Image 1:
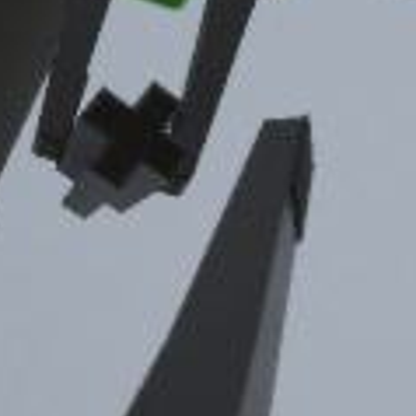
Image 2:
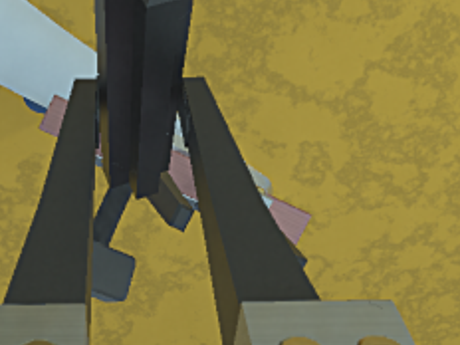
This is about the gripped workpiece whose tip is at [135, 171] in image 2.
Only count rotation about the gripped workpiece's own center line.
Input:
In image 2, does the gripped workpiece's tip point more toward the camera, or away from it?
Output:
away
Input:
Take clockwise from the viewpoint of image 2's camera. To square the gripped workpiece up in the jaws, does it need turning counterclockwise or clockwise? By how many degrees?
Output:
clockwise, 19°
